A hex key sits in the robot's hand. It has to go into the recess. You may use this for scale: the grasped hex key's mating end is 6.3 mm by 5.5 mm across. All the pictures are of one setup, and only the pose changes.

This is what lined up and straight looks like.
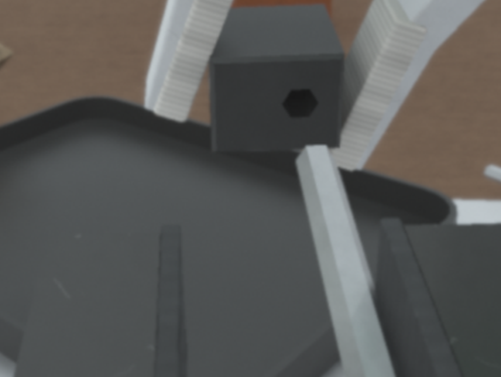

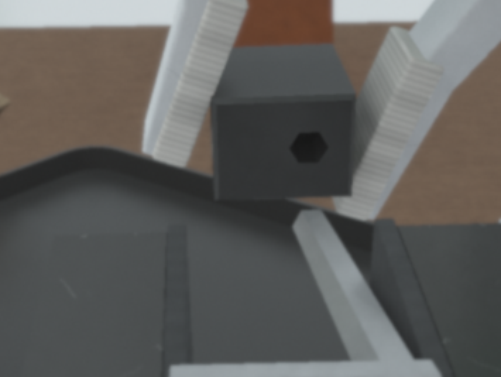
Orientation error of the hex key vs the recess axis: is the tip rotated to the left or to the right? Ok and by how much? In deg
4° left
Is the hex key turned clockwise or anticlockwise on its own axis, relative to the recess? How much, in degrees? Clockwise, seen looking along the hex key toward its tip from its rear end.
0°
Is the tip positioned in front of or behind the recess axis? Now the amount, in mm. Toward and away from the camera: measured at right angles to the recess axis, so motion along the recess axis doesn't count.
9.6 mm behind
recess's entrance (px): [308, 147]

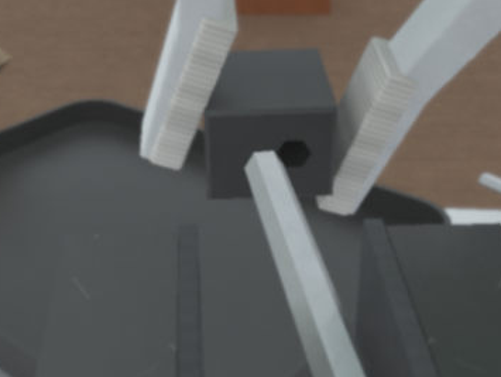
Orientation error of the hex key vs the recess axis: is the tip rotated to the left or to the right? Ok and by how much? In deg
6° left
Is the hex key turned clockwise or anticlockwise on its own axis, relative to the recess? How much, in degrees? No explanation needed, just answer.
0°
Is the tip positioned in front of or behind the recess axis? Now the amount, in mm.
10.3 mm in front
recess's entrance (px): [293, 154]

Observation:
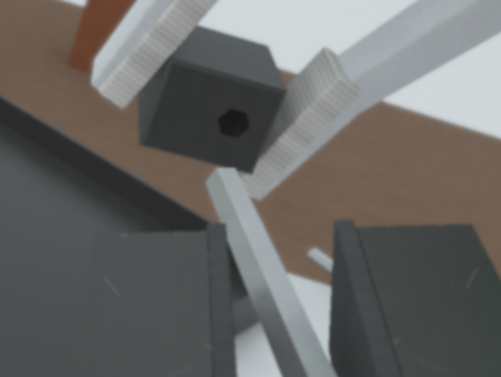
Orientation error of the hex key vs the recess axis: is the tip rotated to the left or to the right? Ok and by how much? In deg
6° left
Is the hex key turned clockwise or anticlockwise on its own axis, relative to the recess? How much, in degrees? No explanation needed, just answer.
12° anticlockwise
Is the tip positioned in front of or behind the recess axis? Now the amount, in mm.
4.5 mm in front
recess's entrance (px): [233, 123]

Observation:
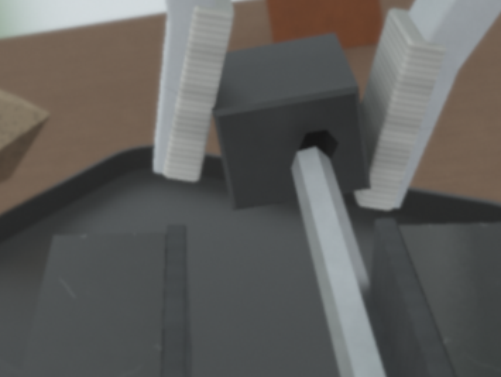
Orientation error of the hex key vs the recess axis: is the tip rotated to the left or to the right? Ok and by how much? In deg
0°
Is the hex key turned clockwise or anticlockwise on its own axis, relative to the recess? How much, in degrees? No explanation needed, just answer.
6° anticlockwise
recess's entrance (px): [318, 146]

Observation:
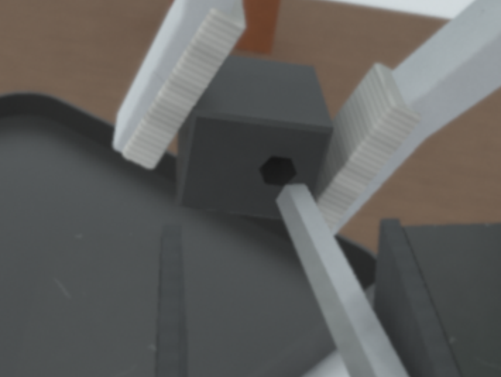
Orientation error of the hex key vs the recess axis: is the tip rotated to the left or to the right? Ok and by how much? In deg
5° left
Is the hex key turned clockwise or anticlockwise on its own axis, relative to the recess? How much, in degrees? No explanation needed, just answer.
8° anticlockwise
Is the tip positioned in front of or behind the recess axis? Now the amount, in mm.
1.1 mm behind
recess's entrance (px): [277, 171]
